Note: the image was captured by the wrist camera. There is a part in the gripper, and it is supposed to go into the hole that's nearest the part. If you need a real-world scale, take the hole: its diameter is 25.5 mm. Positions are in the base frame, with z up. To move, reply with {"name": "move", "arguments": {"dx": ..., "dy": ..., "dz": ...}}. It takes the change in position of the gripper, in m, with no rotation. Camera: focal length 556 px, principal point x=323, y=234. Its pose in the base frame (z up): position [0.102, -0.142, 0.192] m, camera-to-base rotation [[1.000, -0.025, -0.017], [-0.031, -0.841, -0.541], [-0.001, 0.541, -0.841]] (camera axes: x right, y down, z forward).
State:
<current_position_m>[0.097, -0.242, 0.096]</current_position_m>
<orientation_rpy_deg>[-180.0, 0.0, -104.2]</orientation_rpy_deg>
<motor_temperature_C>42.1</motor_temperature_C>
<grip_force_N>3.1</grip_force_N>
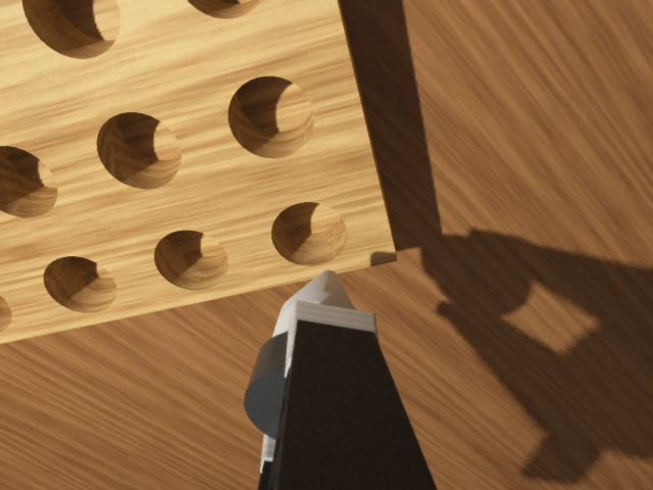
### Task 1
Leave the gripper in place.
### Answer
{"name": "move", "arguments": {"dx": 0.000, "dy": 0.000, "dz": 0.000}}
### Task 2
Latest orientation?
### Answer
[-180.0, 0.0, -104.2]
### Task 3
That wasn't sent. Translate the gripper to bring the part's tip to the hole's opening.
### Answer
{"name": "move", "arguments": {"dx": -0.007, "dy": -0.002, "dz": -0.026}}
